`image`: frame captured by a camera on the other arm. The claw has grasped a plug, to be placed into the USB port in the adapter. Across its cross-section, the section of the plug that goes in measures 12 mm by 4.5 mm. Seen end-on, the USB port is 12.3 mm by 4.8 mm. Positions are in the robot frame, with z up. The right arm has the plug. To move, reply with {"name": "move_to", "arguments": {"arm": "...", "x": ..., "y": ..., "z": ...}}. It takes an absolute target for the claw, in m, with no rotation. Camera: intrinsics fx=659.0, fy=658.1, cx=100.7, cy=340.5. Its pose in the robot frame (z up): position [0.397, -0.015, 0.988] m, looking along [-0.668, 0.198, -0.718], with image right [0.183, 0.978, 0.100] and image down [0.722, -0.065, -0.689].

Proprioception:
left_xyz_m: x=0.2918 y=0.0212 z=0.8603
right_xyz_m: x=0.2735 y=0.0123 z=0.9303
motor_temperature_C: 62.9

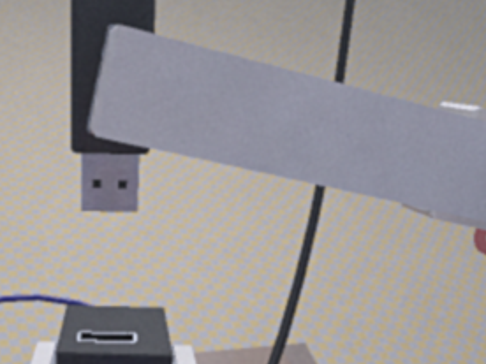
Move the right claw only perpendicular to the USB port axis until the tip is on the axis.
{"name": "move_to", "arguments": {"arm": "right", "x": 0.2735, "y": 0.0123, "z": 0.9303}}
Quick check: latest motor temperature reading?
62.9 C
